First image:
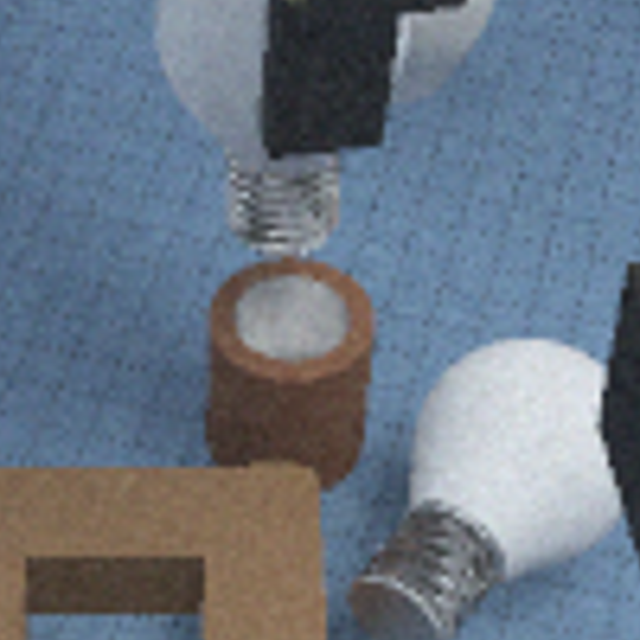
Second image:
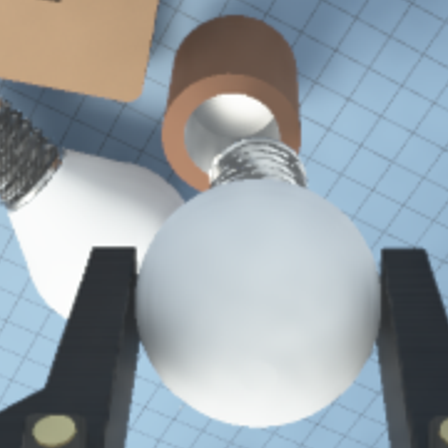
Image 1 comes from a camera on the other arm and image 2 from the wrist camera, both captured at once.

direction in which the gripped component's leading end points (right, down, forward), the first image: [0.08, 0.71, 0.70]
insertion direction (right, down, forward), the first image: [0.04, 0.71, 0.70]
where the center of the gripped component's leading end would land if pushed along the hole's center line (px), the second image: [258, 134]
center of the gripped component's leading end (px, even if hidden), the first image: [283, 219]
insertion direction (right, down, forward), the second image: [0.00, -0.53, 0.85]
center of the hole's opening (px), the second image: [231, 137]
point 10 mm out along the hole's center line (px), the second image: [230, 164]
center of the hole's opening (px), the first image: [291, 317]
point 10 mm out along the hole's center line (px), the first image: [294, 272]
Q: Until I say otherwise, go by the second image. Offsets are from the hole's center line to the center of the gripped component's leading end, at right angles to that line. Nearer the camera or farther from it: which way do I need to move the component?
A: Farther from it.
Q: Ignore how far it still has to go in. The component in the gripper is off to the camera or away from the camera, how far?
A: To the camera, 0.8 mm.
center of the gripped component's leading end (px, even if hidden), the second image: [258, 178]
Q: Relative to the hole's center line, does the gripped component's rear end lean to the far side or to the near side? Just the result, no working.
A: near side
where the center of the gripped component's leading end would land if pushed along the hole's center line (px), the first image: [279, 294]
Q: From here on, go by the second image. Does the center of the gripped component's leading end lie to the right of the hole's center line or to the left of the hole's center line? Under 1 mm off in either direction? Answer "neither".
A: right
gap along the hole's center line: 16.5 mm
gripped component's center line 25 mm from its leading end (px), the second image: [258, 254]
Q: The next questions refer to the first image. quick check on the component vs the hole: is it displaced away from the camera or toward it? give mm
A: away from the camera, 4.6 mm
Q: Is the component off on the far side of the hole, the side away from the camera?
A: Yes
